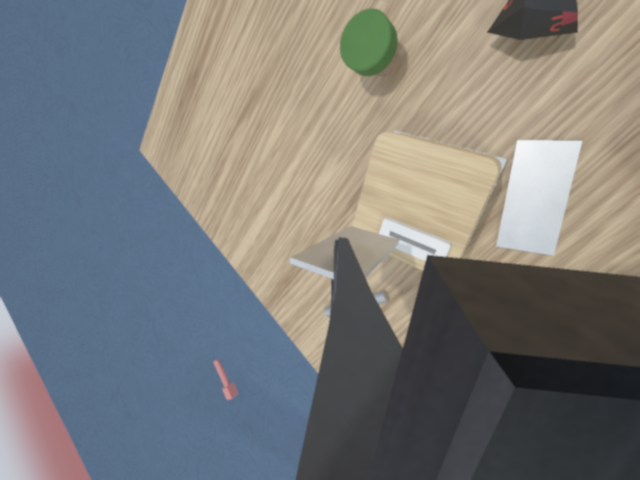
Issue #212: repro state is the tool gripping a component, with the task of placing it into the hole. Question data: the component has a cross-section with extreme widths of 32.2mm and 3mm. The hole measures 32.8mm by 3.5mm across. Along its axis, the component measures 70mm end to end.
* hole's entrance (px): (411, 242)
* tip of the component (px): (373, 234)
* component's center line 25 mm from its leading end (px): (359, 244)
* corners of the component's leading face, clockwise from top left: (350, 225), (399, 239), (398, 244), (349, 230)
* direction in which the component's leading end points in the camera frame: [0.46, -0.24, 0.85]
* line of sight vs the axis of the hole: 23°
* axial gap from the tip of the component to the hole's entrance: 0.0267 m
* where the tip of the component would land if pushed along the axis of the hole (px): (389, 225)
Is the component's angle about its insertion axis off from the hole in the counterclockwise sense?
Yes.
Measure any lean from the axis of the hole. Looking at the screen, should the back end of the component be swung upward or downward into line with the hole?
downward
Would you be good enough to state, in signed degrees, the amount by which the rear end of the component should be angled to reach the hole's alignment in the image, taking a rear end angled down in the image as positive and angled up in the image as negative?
+2°
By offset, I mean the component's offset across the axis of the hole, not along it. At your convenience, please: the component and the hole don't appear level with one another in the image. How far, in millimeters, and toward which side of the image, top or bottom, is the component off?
Toward the top, 9.5 mm
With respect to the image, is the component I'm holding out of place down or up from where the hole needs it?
up
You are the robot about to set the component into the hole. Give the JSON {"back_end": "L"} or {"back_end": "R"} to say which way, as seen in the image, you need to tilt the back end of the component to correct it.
{"back_end": "L"}
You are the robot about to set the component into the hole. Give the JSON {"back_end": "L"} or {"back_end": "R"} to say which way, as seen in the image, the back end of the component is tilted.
{"back_end": "R"}
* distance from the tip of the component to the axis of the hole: 0.0188 m
